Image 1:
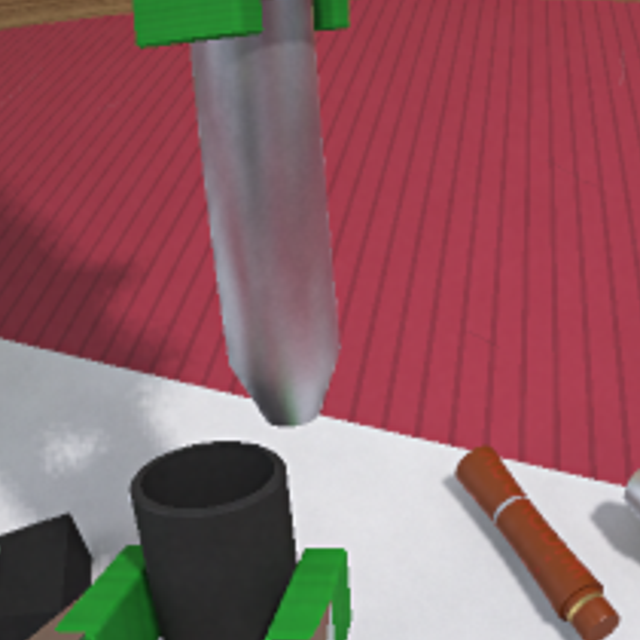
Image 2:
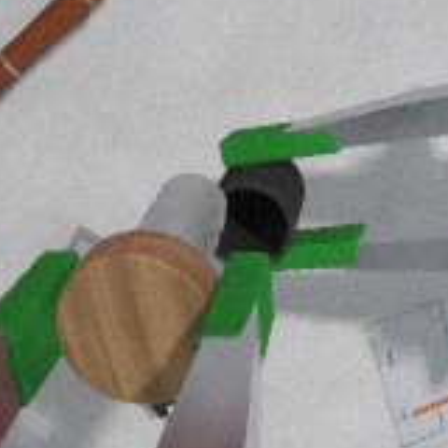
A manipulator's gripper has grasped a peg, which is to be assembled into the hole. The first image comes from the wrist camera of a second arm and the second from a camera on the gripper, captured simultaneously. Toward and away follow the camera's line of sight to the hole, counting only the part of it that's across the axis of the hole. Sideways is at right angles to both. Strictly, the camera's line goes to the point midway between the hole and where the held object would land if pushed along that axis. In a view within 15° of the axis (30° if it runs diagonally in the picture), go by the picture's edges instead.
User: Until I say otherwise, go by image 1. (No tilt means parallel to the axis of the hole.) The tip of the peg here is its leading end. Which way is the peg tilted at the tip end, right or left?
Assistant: Right
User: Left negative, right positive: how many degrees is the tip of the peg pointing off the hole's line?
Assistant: 2°
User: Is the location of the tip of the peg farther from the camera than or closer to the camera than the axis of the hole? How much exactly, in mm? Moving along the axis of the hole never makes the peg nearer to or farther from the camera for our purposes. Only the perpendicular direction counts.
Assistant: Farther, 6 mm
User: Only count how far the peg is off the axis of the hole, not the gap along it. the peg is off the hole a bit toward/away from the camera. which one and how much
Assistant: away, 6 mm
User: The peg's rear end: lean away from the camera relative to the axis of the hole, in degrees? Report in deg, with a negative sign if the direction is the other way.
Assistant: -3
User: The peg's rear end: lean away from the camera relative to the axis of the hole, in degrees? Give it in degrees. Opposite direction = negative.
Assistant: -3
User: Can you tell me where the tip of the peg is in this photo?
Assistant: x=292, y=414
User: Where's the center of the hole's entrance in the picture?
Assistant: x=207, y=474
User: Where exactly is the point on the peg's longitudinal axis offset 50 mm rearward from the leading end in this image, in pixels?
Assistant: x=256, y=87
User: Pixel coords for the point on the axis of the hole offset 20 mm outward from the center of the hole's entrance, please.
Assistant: x=189, y=349
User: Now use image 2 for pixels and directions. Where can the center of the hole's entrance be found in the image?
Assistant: x=247, y=227
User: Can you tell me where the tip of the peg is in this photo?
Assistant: x=197, y=194
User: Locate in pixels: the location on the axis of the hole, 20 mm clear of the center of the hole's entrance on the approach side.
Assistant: x=235, y=256
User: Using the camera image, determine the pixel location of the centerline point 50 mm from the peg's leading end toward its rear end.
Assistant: x=160, y=275
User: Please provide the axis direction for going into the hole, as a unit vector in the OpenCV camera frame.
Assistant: [0.00, -0.23, 0.97]
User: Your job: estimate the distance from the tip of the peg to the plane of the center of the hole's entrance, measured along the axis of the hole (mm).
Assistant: 6 mm
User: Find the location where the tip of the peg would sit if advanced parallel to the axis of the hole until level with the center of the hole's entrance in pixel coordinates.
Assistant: x=202, y=187
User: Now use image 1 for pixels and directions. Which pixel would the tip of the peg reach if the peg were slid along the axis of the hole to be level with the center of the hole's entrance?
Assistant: x=295, y=447
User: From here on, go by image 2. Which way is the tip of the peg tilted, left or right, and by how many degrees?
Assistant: Left, 3 degrees
